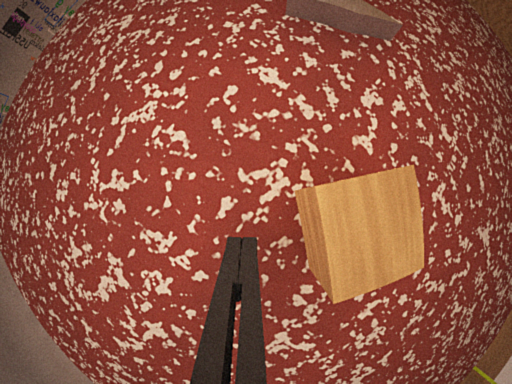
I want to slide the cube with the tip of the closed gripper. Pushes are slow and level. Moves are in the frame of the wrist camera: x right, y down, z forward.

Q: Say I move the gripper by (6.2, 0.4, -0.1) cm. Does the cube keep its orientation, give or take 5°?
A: No
